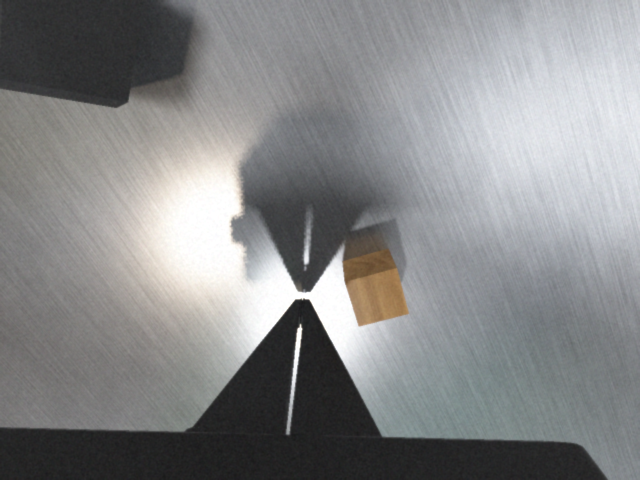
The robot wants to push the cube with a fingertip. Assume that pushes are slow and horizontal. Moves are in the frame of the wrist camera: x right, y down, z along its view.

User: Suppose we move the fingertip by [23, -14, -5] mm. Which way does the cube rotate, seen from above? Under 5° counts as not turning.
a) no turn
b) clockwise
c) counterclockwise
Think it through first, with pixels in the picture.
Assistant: The push goes from [302, 303] to [353, 274].
In the picture, it goes mostly right.
The center of mass is at [374, 286]. Projected to the push's height, it's at [372, 282].
The push's line passes above the center of mass.
Pushing right, above the center of mass, turns it clockwise.
Answer: b
